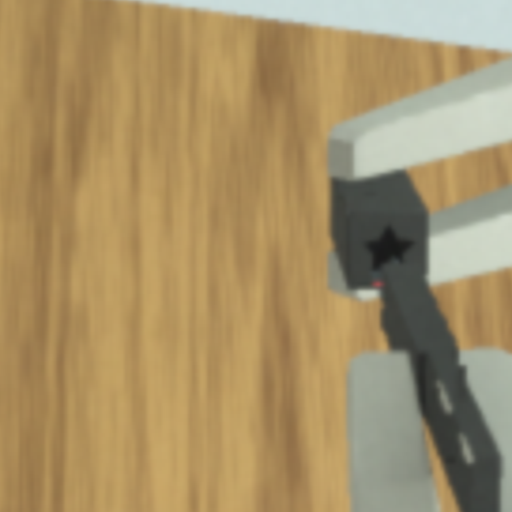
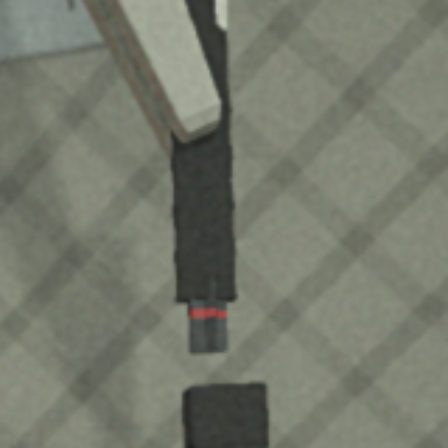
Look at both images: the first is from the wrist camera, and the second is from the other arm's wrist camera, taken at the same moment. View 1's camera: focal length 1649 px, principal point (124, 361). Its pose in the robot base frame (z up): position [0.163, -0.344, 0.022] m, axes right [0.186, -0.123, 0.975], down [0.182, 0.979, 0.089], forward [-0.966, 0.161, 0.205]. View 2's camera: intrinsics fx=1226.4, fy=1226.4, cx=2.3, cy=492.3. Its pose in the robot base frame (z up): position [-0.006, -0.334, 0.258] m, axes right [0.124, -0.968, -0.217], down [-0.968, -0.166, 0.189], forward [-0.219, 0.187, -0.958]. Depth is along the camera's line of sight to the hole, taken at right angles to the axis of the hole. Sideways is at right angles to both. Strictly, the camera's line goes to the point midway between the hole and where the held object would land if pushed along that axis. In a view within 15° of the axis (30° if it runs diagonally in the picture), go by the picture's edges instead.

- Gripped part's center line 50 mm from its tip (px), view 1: (464, 448)
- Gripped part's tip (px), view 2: (207, 352)
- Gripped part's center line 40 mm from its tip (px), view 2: (198, 53)
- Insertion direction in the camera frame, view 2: [0.03, 1.00, 0.00]
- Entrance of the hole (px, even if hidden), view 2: (223, 386)
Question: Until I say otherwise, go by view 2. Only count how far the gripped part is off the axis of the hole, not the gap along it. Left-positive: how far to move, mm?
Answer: -1.9 mm
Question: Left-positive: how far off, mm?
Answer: 1.9 mm
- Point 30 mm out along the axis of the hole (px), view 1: (425, 335)
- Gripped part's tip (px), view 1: (392, 277)
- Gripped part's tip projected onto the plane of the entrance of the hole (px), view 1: (387, 266)
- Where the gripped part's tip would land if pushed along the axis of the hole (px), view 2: (208, 387)
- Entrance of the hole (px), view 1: (388, 250)
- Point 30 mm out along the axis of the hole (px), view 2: (216, 162)
